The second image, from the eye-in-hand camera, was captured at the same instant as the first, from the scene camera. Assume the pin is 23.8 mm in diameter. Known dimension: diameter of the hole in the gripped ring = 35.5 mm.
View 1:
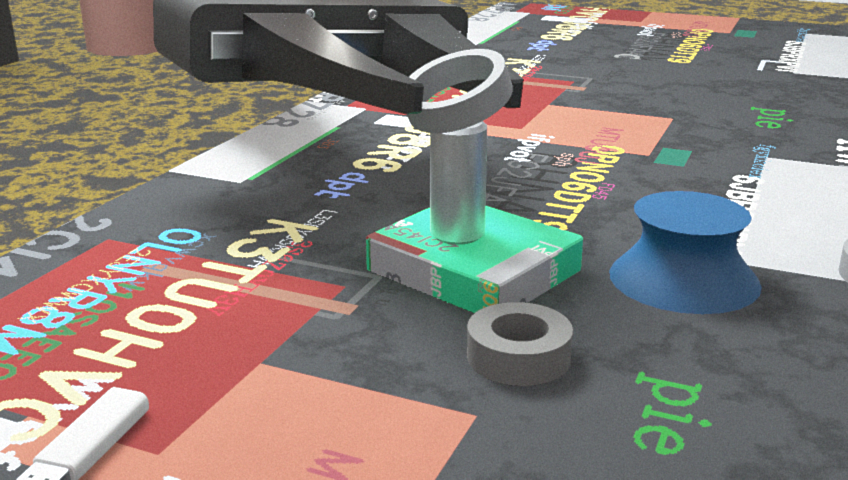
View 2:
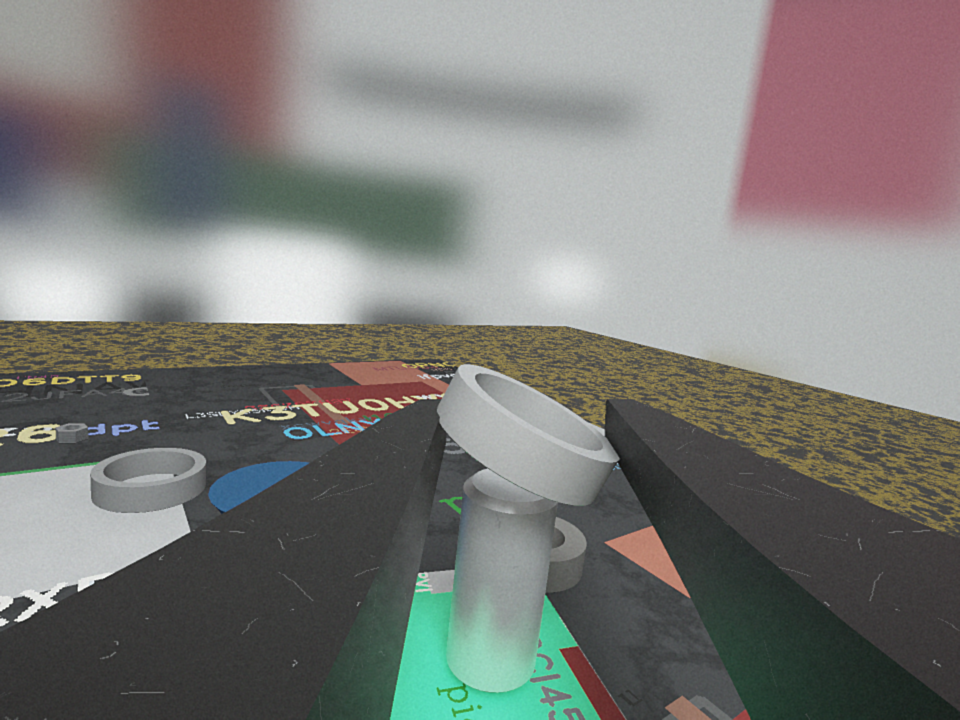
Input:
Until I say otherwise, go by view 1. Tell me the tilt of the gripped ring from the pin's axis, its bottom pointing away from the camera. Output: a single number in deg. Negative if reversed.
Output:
12
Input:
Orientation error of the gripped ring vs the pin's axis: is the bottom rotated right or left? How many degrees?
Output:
right, 18°
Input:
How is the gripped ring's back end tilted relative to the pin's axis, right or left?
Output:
left
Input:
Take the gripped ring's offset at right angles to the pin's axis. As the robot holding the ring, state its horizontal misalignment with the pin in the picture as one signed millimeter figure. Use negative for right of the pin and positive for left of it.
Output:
-1 mm
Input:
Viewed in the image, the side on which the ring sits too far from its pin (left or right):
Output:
Right
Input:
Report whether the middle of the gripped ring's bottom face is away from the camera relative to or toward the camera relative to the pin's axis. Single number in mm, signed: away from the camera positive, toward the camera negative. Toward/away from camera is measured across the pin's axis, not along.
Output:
-1
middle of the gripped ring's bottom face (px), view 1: x=460, y=102
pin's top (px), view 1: x=458, y=121
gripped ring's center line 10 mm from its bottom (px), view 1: x=452, y=81
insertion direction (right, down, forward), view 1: [0.01, 0.91, 0.41]
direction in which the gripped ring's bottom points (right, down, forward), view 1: [0.32, 0.76, 0.56]
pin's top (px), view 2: x=511, y=483
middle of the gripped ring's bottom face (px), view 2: x=515, y=450
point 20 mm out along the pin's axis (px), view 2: x=521, y=406
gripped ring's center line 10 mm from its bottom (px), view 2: x=535, y=416
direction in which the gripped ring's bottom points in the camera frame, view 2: [-0.47, 0.87, 0.16]
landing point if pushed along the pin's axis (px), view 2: x=511, y=481
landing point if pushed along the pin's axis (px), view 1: x=460, y=122
